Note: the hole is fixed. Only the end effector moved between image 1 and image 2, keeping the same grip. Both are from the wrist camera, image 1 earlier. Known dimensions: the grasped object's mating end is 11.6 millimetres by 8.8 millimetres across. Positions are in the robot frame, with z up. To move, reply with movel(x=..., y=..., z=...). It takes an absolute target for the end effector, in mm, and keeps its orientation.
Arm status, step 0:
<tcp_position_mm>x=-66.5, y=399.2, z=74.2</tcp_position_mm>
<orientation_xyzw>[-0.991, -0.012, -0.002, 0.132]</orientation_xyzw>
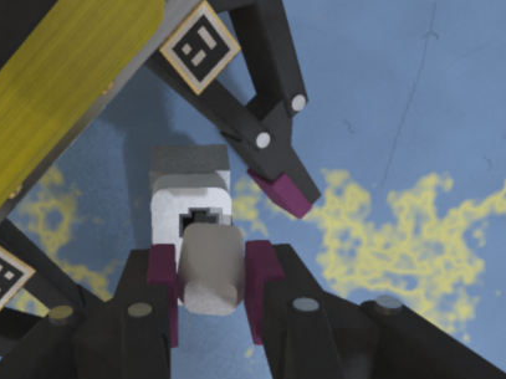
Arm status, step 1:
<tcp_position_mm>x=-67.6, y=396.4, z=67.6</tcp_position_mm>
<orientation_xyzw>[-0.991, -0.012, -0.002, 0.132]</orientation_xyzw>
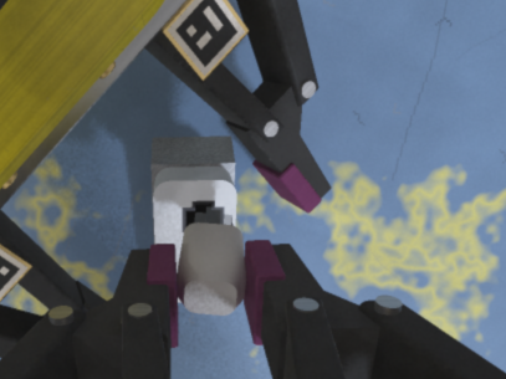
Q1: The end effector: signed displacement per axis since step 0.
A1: x=-1.1, y=-2.8, z=-6.6
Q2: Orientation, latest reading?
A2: [-0.991, -0.012, -0.002, 0.132]
